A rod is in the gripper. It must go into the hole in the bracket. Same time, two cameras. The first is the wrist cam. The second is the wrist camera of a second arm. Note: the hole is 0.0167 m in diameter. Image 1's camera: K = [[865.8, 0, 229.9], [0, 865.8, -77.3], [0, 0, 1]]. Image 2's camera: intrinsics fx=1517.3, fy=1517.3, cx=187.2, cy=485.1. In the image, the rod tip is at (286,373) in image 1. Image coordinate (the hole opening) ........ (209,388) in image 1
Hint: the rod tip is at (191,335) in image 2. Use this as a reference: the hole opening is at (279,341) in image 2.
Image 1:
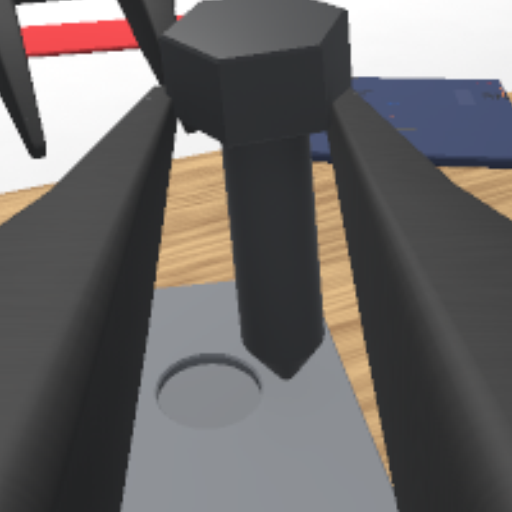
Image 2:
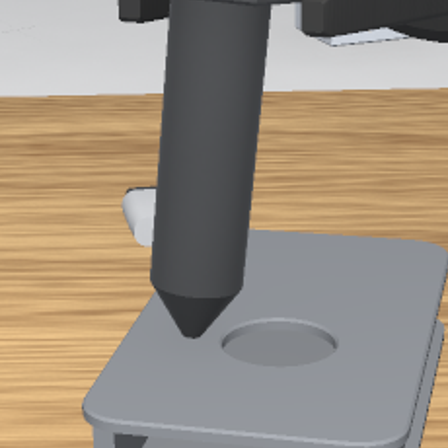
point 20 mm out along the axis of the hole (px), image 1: (205,275)
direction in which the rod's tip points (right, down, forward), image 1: [0.09, 0.96, 0.26]
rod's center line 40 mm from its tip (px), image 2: (215,58)
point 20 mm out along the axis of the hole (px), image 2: (281,210)
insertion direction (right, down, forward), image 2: [0.02, 0.87, 0.49]
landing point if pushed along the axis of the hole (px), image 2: (191,336)
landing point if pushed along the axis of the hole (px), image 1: (286,375)

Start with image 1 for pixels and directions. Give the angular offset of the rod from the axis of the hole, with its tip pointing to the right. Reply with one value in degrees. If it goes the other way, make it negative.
3.9

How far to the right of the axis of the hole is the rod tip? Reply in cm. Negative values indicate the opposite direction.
1.3

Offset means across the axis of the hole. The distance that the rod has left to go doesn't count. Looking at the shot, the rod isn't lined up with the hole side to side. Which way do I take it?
Left

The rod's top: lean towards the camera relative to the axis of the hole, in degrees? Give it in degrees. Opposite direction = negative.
5.1

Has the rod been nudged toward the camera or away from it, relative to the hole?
Away from it

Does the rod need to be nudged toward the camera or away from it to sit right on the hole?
Toward it
